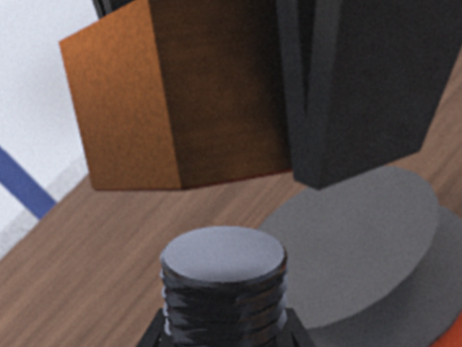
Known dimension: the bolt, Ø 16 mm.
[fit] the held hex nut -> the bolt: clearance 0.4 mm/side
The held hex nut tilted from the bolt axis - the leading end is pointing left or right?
right

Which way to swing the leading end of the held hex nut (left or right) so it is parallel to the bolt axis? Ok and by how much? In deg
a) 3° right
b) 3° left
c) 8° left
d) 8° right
c

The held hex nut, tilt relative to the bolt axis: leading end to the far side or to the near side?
near side

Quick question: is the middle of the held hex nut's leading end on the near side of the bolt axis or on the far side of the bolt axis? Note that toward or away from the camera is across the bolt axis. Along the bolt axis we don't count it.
near side

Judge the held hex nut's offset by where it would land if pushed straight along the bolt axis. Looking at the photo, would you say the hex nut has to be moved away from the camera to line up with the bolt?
Yes

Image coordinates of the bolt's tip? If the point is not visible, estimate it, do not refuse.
(223, 251)

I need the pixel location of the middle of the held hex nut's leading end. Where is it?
(237, 166)

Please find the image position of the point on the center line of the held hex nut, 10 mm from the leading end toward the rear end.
(222, 61)

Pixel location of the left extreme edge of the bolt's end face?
(164, 252)

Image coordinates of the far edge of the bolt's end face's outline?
(224, 226)

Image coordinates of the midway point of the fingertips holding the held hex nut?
(246, 125)

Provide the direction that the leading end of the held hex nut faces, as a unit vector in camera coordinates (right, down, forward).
[0.15, 0.94, 0.31]

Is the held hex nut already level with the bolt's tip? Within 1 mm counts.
no

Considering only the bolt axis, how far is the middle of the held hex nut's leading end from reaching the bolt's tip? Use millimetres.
11.6 mm

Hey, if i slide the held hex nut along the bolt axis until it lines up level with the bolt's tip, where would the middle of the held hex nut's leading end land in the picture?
(238, 264)

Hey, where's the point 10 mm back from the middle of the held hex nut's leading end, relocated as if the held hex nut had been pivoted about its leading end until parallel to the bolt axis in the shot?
(237, 60)
